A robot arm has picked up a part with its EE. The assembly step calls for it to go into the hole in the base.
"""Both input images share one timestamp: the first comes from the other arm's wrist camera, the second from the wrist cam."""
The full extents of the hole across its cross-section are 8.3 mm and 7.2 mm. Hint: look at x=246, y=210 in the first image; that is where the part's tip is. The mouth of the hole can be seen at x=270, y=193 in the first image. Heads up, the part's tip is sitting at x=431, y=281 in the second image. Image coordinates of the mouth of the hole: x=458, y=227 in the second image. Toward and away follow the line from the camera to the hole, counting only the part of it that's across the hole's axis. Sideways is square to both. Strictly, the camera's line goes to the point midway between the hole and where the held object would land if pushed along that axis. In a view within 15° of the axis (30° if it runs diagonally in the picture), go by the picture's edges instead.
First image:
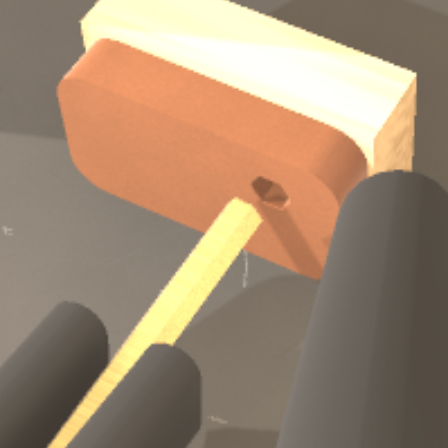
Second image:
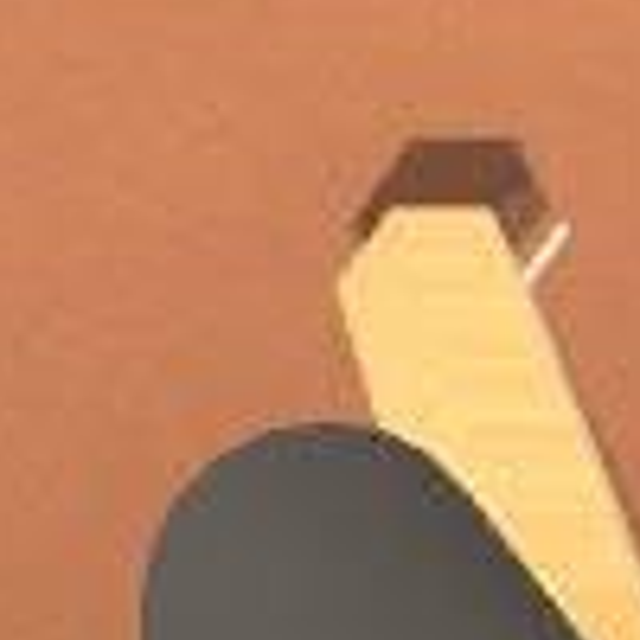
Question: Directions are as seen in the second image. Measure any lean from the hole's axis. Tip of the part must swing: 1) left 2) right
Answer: 1
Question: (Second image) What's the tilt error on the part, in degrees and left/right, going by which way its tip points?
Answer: 3° right
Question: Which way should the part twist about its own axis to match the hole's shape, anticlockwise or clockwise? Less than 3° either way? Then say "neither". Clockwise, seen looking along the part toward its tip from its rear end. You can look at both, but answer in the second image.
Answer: neither
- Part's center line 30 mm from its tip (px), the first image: x=155, y=334
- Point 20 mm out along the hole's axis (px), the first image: x=215, y=271
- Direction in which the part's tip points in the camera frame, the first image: [0.45, -0.72, 0.52]
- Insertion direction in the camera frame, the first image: [0.42, -0.71, 0.57]
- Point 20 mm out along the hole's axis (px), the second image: x=563, y=423
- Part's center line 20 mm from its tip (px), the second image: x=514, y=514
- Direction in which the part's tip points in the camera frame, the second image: [0.04, -0.47, 0.88]
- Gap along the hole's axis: 0.0054 m
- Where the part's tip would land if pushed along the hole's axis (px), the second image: x=406, y=232
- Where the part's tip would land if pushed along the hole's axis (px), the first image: x=260, y=190
